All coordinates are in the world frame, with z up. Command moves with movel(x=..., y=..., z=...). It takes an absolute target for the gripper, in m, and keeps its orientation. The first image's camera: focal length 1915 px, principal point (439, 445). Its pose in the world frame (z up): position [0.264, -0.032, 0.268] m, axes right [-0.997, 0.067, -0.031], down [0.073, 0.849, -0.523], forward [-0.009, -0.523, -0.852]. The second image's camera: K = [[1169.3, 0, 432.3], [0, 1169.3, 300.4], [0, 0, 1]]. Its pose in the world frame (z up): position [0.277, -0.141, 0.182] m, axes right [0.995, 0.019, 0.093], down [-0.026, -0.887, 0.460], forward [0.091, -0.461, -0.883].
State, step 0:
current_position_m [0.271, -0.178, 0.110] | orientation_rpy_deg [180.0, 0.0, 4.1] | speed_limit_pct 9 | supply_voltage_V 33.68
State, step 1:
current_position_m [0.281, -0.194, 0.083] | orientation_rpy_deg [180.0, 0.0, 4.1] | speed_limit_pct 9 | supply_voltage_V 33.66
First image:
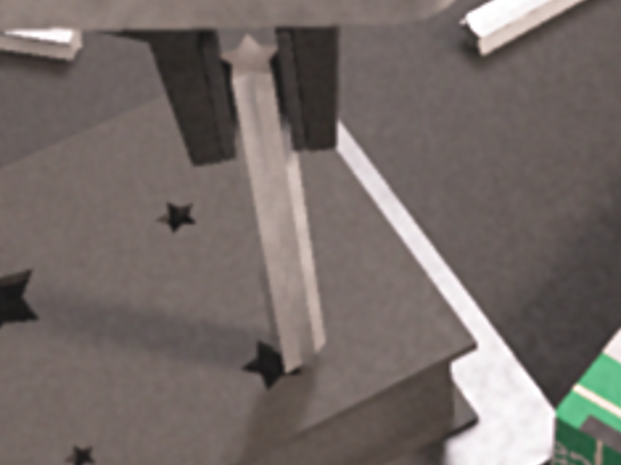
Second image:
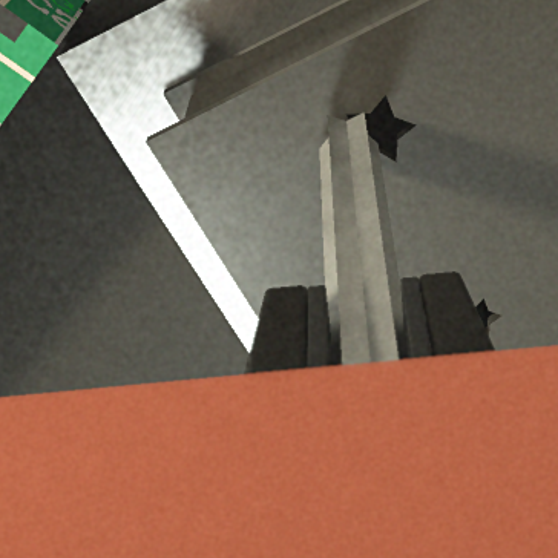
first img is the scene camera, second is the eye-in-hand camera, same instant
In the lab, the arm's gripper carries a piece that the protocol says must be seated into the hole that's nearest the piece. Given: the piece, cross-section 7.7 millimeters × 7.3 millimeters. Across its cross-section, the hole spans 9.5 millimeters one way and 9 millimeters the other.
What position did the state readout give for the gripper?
[0.281, -0.194, 0.083]
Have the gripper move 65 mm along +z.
movel(x=0.281, y=-0.194, z=0.148)
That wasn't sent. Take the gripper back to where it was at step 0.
movel(x=0.271, y=-0.178, z=0.110)
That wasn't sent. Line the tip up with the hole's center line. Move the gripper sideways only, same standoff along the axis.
movel(x=0.285, y=-0.194, z=0.083)
